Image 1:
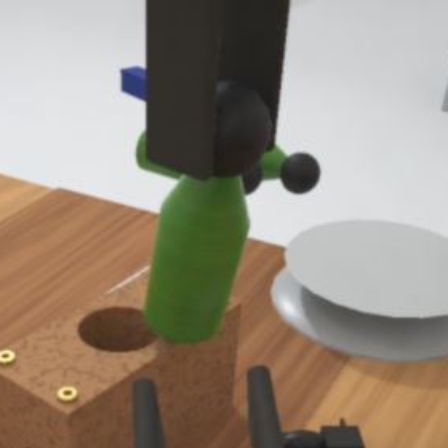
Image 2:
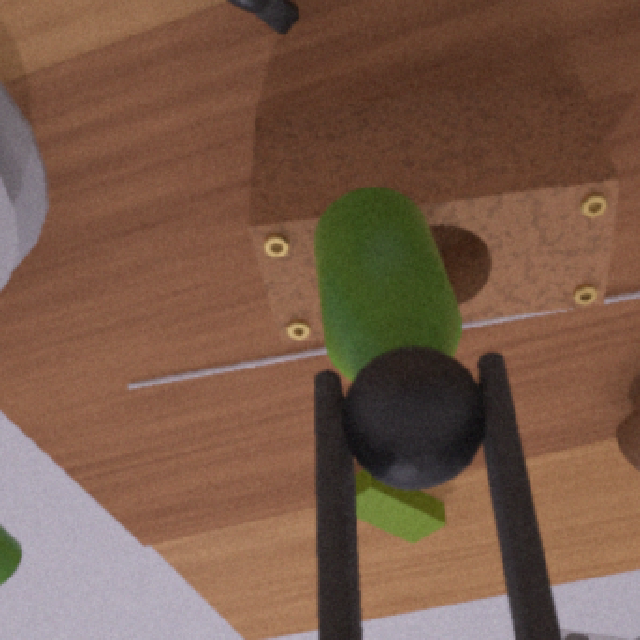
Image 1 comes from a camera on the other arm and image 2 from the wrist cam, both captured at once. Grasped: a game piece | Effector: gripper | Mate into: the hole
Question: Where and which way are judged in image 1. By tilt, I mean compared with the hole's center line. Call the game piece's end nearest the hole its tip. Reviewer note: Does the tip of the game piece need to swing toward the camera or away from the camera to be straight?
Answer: The tip needs to swing 12.5° toward the camera.

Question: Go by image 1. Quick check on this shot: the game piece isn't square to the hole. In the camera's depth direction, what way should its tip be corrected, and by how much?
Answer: Toward the camera, 12.5°

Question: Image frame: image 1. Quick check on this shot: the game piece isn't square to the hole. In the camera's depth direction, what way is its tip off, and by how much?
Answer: Away from the camera, 12.5°

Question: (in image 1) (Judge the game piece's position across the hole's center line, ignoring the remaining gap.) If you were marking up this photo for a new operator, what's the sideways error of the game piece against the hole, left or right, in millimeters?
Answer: Right, 21.0 mm

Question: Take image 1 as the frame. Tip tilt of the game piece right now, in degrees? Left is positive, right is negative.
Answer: +7.0°
